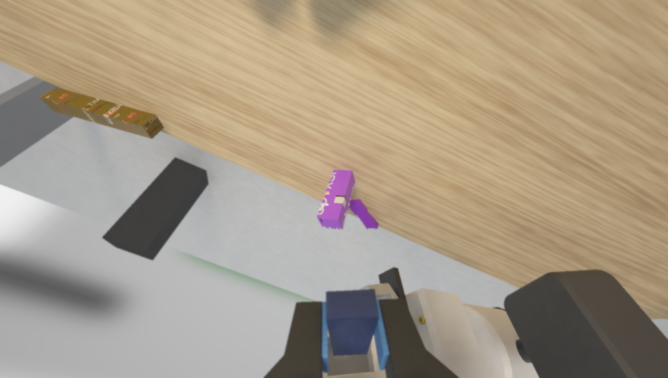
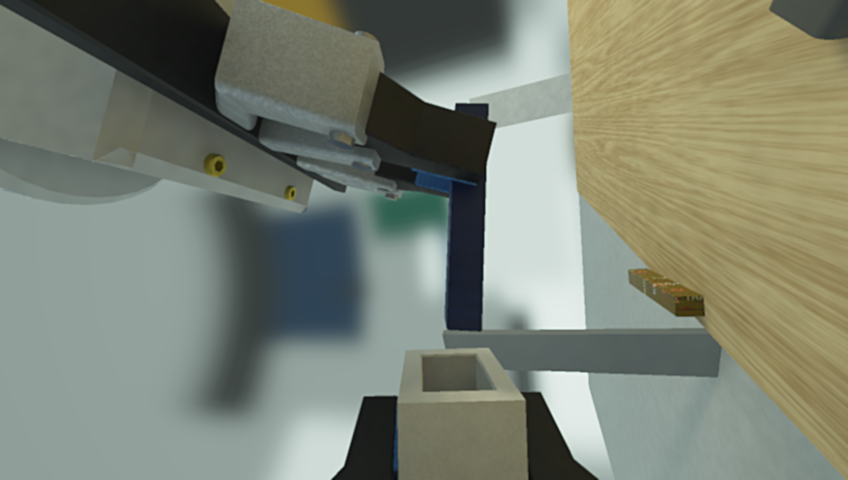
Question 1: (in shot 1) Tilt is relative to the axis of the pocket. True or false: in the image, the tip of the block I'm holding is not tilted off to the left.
True

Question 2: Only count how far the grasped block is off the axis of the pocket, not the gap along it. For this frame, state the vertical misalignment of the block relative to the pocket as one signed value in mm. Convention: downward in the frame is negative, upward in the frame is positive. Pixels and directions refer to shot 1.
+2.5 mm

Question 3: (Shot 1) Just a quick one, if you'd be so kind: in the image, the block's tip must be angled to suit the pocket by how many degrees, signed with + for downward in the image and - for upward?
-4°
